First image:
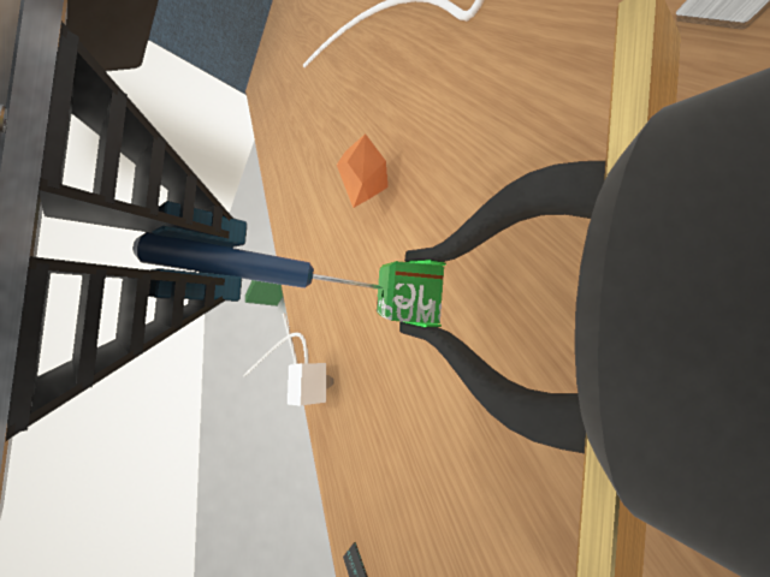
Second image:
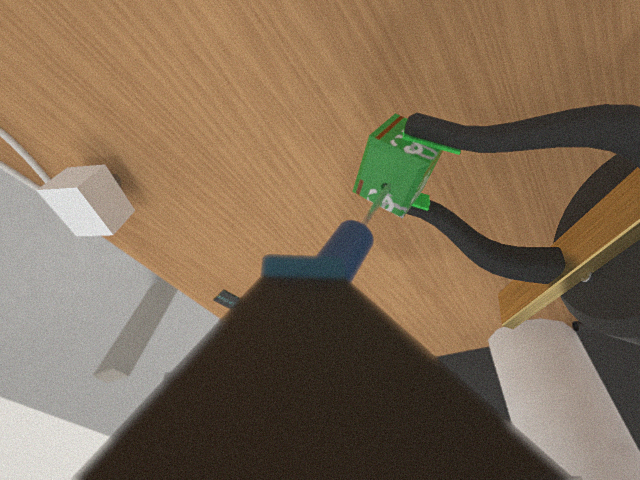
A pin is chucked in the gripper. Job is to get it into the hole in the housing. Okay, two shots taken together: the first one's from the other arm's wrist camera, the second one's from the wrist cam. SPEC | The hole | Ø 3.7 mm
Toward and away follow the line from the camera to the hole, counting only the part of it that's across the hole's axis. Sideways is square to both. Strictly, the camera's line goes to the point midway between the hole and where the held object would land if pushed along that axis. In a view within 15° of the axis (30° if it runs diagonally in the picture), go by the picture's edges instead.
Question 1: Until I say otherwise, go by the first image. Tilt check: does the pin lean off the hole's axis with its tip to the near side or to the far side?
far side
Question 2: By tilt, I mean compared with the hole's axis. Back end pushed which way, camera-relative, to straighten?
Away from the camera.
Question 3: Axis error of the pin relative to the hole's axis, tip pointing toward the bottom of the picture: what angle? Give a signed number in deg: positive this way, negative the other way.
4.7
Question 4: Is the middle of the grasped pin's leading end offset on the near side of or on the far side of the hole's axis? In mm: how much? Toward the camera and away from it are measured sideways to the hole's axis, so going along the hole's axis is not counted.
near side, 0.9 mm
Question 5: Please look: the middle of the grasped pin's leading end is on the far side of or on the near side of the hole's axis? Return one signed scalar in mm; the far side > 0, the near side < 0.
-0.9
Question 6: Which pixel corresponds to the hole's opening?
(382, 294)
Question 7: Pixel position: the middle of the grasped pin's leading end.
(383, 288)
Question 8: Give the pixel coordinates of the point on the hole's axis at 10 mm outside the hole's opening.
(359, 292)
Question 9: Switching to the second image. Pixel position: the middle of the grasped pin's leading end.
(390, 183)
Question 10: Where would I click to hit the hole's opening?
(385, 187)
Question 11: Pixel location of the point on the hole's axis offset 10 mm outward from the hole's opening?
(373, 202)
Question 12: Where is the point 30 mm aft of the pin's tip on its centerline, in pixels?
(357, 233)
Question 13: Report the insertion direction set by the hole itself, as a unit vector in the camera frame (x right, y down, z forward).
[0.55, -0.58, 0.61]
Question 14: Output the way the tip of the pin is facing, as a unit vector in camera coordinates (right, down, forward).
[0.45, -0.56, 0.69]
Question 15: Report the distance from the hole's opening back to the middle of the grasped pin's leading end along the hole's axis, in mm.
0.2 mm
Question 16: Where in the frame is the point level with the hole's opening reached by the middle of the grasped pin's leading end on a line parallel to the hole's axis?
(390, 183)
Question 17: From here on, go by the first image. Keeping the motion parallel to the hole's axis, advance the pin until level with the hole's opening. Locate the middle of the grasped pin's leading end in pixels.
(383, 288)
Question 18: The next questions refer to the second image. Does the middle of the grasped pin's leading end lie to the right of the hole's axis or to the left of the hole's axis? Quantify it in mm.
right, 0.2 mm
